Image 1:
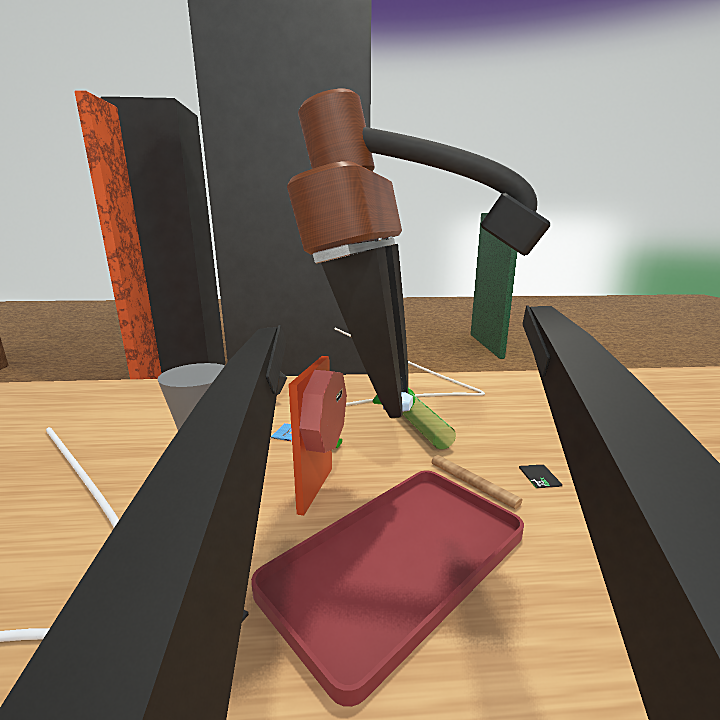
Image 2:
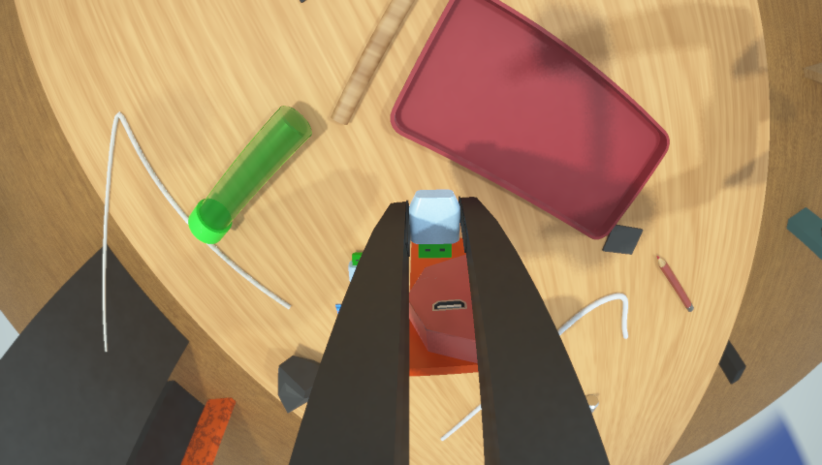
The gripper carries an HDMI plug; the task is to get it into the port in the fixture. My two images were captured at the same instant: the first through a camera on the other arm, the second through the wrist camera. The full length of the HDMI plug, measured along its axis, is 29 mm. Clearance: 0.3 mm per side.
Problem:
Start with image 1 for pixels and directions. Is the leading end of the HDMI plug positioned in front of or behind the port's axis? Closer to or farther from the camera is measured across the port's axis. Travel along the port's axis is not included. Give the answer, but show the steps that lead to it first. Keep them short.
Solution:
Image 1: tip at x=375, y=398, port at x=339, y=395
Image 2: tip at x=434, y=255, port at x=449, y=304
Let g be the gap along the axis, d the offset away from image 1's camera, and s the offset downward in image 1
s ≈ -0.7 mm
In image 1 it looks 28.6 mm out along the axis: 0.96 g + 0.29 d = 28.6
In image 2 it looks -5.4 mm across the axis (right is positive): -0.93 d + 0.37 s = -5.4
Solving: g = 28.1 mm, d = 5.5 mm
=> Behind
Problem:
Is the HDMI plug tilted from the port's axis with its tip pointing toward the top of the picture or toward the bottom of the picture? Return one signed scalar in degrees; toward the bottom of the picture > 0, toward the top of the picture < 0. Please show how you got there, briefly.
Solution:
Tip at x=375, y=398
20 mm back along its center line: x=399, y=401
If it were straight, that would be at x=400, y=401
The difference has a component of 0.5 px toward the bottom of the picture
At about 1.28 px/mm, that's 0.5 / 1.28 = 0.4 mm
Its back end leans asin(0.4 / 20) = 1° that way, so its tip points toward the top of the picture
=> -1
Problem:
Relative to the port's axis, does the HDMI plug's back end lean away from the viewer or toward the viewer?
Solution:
Toward
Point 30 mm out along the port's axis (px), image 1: x=375, y=399
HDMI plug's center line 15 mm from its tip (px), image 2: x=434, y=225
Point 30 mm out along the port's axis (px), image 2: x=447, y=253
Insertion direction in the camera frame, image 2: [0.11, 0.85, 0.52]
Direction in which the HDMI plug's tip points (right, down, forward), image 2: [0.05, 0.85, 0.53]
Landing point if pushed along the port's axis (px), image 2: x=438, y=303
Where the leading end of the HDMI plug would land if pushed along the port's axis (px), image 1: x=341, y=395
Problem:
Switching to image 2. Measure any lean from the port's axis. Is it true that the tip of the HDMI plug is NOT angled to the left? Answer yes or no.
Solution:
no
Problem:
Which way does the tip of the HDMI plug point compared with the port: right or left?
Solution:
Left
